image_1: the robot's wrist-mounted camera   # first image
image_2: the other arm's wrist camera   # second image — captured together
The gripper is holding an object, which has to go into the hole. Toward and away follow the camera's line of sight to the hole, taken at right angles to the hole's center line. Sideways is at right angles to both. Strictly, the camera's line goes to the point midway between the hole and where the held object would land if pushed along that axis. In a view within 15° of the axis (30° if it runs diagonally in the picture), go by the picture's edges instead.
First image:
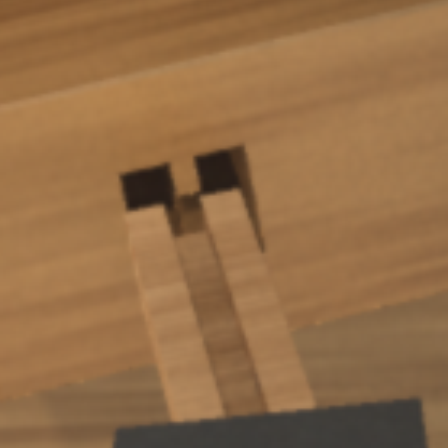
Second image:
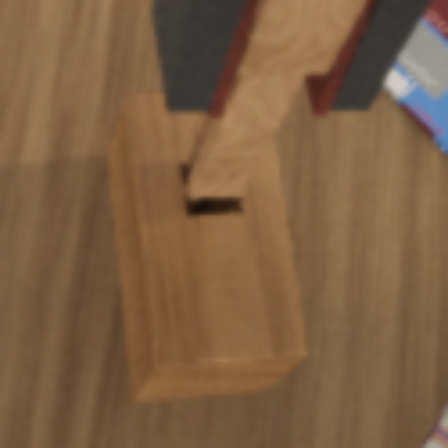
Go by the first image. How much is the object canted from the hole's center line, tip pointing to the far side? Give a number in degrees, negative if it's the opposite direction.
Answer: -2
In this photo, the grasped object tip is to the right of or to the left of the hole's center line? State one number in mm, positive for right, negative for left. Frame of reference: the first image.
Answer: -1.1
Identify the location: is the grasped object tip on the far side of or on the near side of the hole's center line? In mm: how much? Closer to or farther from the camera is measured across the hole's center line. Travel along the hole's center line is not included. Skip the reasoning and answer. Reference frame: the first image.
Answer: 0.5 mm to the far side
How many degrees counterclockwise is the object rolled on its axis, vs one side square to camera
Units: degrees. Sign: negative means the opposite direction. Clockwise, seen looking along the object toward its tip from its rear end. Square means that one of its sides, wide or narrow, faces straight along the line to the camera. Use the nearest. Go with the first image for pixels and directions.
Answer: -6
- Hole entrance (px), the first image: (193, 215)
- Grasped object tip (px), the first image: (190, 250)
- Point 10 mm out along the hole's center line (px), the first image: (214, 282)
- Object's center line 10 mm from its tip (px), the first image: (212, 323)
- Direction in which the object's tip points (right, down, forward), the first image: [-0.20, -0.64, 0.74]
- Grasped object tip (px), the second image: (212, 173)
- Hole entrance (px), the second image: (211, 187)
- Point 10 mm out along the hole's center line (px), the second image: (224, 163)
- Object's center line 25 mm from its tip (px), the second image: (242, 107)
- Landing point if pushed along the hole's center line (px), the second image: (207, 182)
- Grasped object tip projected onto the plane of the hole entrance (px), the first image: (182, 225)
